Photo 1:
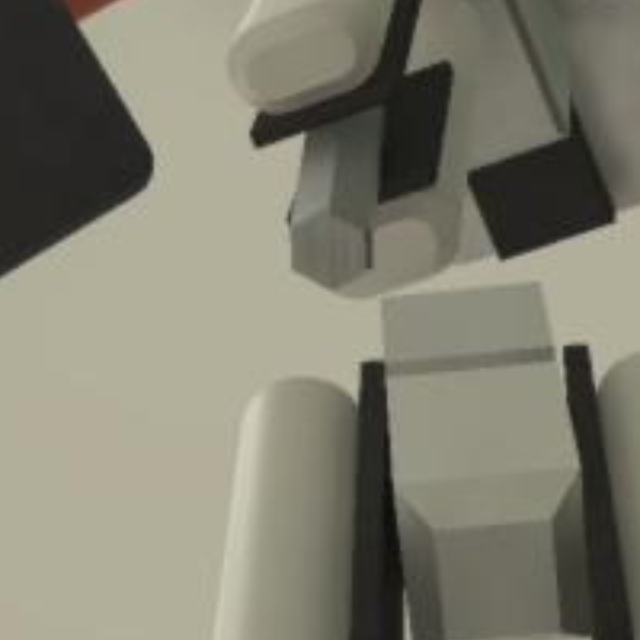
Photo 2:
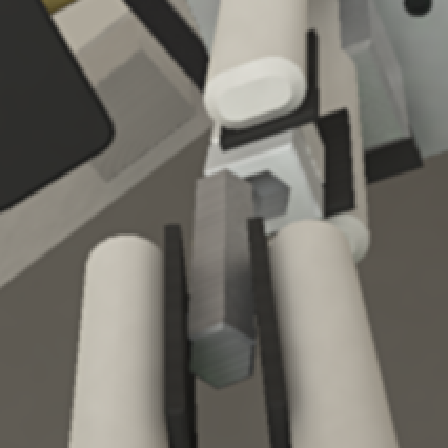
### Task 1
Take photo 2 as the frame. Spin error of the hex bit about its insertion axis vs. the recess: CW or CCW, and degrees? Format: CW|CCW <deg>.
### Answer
CCW 4.4
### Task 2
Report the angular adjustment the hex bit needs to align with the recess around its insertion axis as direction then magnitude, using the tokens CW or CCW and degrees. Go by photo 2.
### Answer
CW 4.4
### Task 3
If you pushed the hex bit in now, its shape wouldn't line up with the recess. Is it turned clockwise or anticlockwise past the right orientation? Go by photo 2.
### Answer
It's turned anticlockwise past it.
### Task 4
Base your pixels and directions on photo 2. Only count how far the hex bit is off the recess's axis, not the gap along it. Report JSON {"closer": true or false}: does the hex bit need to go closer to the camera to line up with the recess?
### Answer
{"closer": false}
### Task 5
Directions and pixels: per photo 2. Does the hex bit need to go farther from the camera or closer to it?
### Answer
Farther from the camera, by 7 mm.
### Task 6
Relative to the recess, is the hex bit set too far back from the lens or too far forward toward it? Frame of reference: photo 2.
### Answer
Too far forward toward the lens, 7 mm.
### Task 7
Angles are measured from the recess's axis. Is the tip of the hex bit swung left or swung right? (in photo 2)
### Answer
It's swung left.
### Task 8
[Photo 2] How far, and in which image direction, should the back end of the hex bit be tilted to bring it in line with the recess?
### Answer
3.7° to the left
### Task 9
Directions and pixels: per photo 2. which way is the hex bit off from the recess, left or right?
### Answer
left
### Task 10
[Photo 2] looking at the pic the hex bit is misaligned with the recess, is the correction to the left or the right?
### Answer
to the right
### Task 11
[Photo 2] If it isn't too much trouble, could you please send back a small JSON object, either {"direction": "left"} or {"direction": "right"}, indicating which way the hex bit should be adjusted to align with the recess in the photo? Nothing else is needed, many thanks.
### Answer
{"direction": "right"}
